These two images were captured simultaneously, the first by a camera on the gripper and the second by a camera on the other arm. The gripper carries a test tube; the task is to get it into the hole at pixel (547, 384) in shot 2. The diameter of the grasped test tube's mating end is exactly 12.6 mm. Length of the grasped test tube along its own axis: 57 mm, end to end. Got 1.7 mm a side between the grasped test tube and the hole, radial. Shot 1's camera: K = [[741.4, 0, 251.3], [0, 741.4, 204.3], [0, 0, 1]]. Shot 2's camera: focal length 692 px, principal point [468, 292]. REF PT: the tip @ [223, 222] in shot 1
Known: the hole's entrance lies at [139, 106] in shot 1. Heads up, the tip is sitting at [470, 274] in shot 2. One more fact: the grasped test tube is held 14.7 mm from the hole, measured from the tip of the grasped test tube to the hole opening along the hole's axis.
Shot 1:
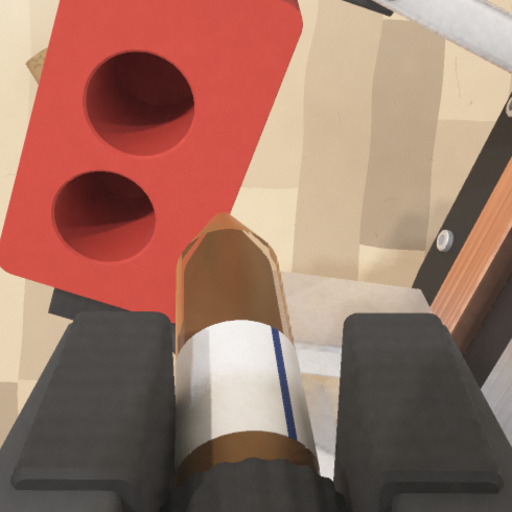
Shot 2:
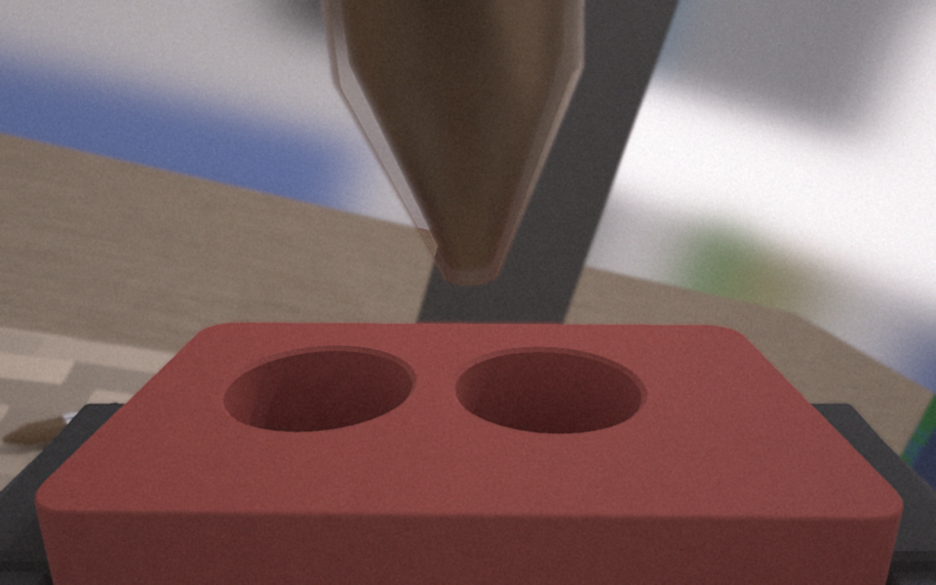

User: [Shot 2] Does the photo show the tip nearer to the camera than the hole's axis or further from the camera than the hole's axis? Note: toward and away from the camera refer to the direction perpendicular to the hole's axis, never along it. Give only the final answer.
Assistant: nearer

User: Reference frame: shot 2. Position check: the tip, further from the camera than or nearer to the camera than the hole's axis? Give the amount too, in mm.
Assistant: 16.2 mm nearer

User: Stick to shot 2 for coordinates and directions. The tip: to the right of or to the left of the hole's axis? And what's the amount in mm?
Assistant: 5.5 mm left

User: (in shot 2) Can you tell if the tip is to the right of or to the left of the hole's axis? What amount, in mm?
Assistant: 5.5 mm left

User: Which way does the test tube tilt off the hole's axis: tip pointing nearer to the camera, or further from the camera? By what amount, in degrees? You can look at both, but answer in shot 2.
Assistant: 7.2 degrees further
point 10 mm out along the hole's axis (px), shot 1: [129, 129]
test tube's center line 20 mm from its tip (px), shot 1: [232, 317]
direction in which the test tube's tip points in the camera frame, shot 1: [-0.08, -0.52, 0.85]
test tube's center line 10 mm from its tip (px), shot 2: [459, 98]
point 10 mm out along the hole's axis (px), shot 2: [551, 273]
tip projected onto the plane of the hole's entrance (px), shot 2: [470, 492]
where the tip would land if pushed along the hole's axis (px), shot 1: [227, 179]

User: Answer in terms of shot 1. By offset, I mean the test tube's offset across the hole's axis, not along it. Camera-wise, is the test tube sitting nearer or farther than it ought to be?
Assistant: farther

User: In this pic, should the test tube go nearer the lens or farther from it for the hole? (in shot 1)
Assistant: Nearer
